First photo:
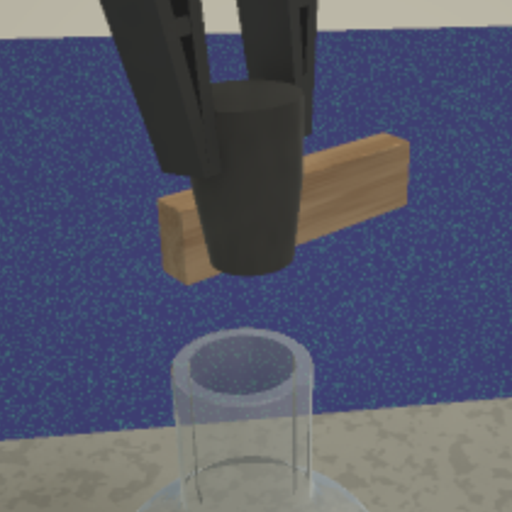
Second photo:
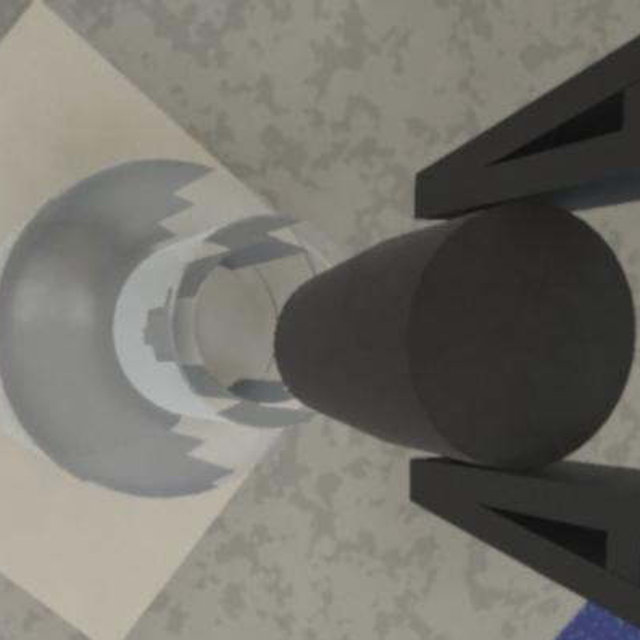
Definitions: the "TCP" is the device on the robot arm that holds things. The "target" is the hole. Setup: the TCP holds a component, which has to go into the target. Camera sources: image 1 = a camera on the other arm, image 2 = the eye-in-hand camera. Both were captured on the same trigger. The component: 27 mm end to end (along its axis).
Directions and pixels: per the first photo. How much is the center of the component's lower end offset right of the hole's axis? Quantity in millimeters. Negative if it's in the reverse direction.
2.3
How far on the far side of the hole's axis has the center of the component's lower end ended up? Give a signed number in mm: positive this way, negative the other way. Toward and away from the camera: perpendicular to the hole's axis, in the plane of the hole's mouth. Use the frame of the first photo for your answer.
1.4
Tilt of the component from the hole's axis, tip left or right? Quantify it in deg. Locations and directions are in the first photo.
2 degrees right
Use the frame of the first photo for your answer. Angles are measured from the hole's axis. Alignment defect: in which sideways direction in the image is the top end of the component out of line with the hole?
Left
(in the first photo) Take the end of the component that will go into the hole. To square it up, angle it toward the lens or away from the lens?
Away from the lens
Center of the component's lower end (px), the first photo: [252, 257]
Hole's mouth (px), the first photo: [242, 363]
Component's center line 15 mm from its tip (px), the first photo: [246, 171]
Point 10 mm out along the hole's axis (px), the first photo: [240, 313]
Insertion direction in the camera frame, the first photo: [-0.01, 0.89, 0.46]
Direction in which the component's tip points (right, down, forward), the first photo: [0.03, 0.90, 0.44]
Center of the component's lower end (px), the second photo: [340, 343]
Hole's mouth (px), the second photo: [271, 322]
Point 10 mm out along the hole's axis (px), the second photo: [307, 319]
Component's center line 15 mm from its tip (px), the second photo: [428, 340]
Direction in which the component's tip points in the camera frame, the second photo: [-0.26, -0.10, 0.96]
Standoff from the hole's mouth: 19.6 mm
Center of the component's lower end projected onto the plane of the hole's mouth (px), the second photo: [265, 345]
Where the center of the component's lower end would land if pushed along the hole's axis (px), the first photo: [255, 358]
